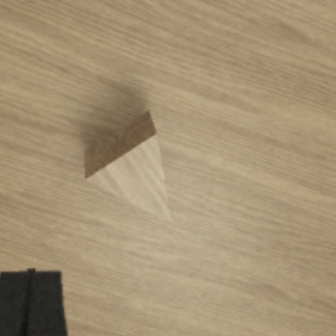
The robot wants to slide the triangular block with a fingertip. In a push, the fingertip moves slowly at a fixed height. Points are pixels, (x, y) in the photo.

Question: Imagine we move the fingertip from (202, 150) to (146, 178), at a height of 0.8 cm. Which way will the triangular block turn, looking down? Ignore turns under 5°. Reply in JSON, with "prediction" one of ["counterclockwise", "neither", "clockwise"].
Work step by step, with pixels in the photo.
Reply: In the photo, it goes mostly left.
The center of mass is at (134, 166). Projected to the push's height, it's at (133, 159).
The push's line passes below the center of mass.
Pushing left, below the center of mass, turns it clockwise.
Answer: {"prediction": "clockwise"}
